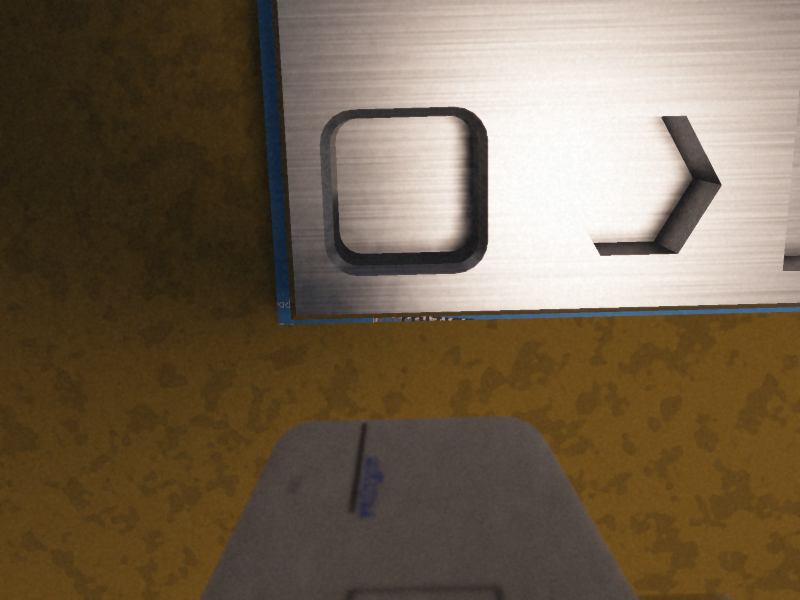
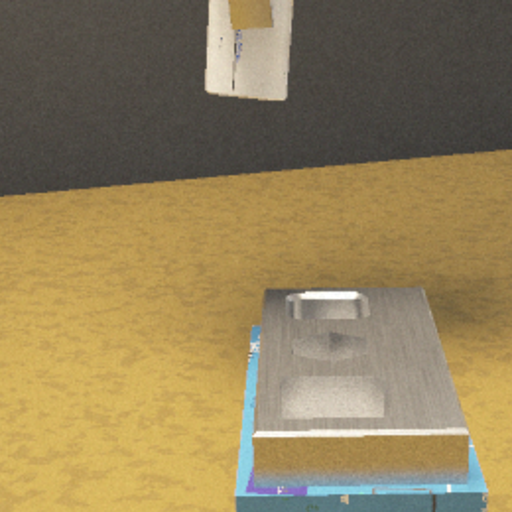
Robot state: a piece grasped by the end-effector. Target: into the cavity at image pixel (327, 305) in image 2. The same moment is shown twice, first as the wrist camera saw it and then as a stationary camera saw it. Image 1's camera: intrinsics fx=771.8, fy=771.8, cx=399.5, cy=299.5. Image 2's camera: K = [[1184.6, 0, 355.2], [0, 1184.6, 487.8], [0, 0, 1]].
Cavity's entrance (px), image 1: (405, 193)
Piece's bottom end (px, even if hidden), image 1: (412, 548)
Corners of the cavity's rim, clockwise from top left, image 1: (327, 119), (479, 115), (479, 264), (334, 268)
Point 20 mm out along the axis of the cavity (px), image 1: (405, 204)
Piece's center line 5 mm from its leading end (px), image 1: (412, 569)
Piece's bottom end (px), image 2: (246, 91)
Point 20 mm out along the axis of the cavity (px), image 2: (327, 260)
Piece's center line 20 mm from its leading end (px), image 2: (249, 39)
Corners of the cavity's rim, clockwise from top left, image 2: (290, 294), (362, 293), (366, 316), (289, 317)
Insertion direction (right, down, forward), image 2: [0.00, 0.89, 0.45]
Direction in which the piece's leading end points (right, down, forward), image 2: [-0.10, 0.89, 0.45]
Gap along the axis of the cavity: 89.8 mm
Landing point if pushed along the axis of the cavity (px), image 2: (254, 305)
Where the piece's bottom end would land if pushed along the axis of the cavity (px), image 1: (406, 333)

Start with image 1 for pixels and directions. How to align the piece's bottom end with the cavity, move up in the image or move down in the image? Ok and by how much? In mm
Up, 31.9 mm

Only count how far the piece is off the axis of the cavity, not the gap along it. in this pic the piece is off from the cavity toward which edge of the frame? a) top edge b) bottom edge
b
